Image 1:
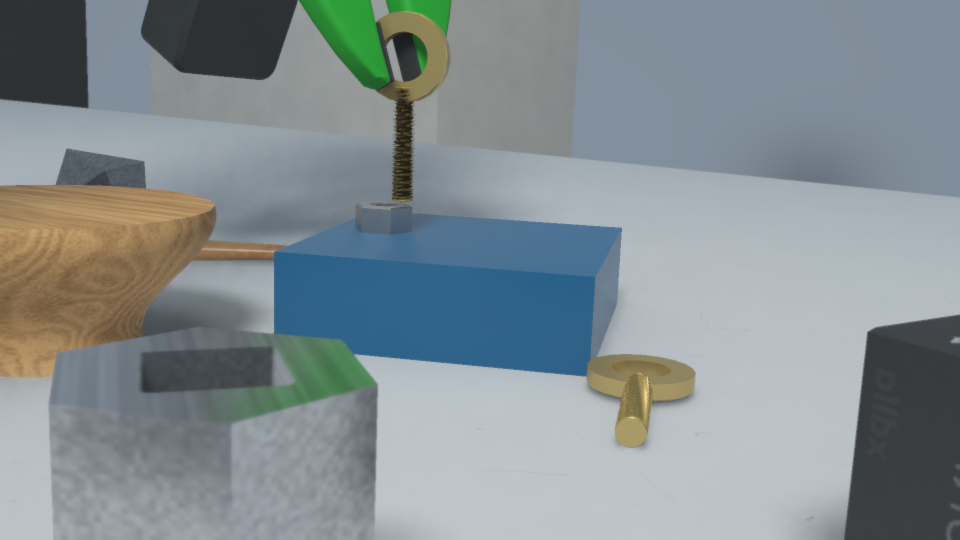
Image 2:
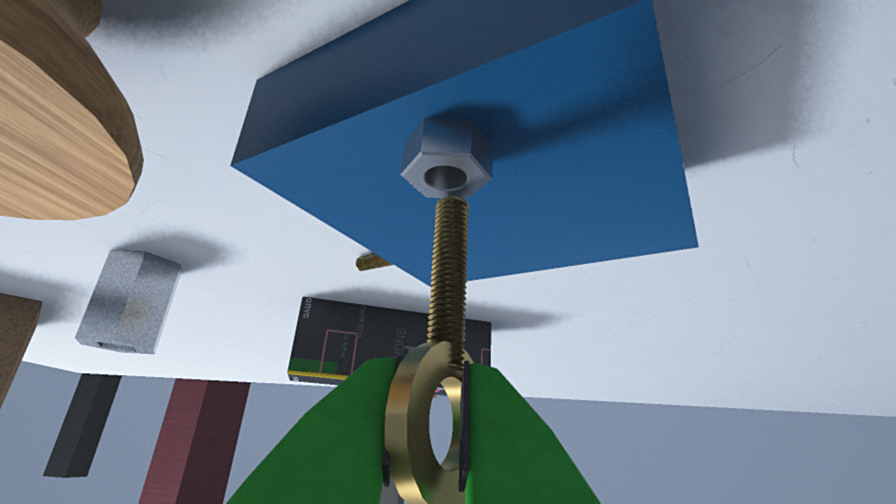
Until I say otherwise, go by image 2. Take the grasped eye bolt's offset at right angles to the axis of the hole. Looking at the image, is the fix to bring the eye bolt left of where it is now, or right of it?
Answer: The fix is to bring it left.

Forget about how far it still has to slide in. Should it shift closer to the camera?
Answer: Yes

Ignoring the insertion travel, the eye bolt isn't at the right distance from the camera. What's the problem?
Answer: It's too far from the camera.

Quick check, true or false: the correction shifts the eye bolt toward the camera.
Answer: True
